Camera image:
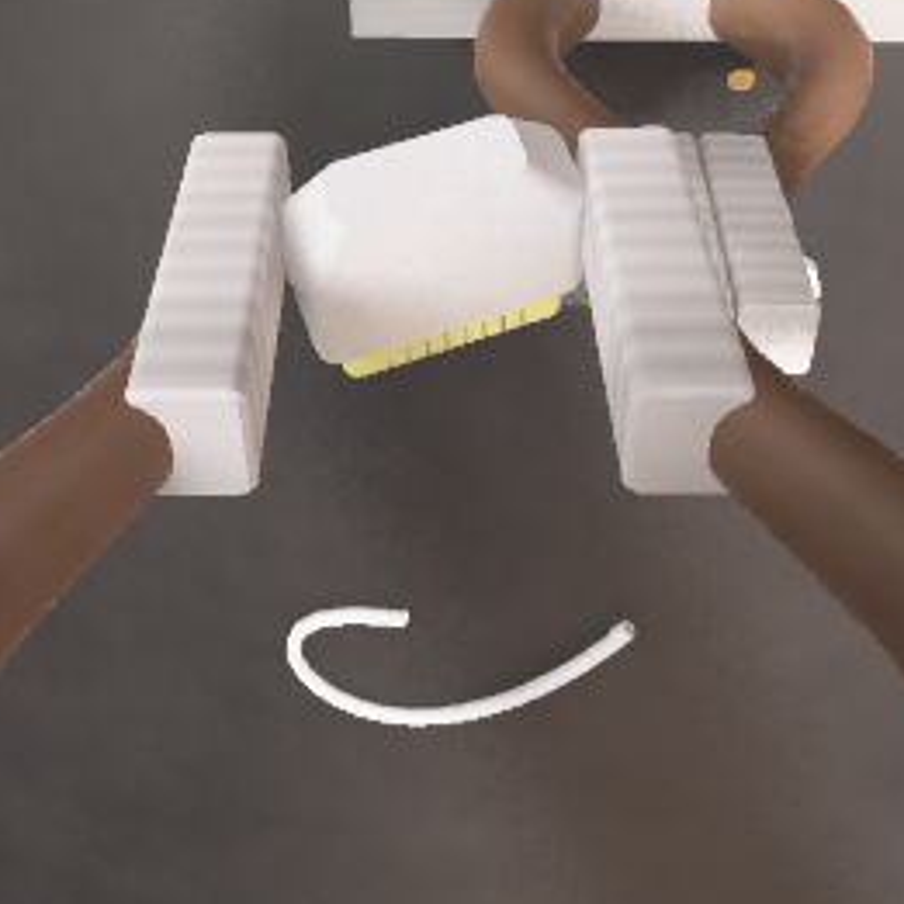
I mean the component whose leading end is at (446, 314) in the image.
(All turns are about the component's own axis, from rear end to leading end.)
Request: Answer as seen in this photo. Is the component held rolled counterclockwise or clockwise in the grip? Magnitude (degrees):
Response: 16° counterclockwise
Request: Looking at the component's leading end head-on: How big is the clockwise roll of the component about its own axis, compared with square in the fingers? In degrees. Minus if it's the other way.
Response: 16
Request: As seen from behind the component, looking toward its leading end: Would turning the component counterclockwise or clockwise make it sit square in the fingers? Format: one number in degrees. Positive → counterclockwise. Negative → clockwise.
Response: -16
